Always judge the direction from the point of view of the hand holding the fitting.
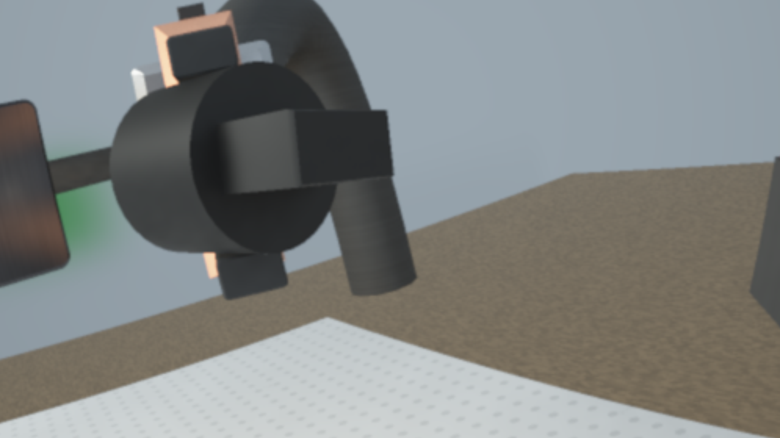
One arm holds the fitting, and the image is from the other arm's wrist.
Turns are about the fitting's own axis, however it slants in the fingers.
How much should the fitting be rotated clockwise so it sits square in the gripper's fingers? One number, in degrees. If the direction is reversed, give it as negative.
9
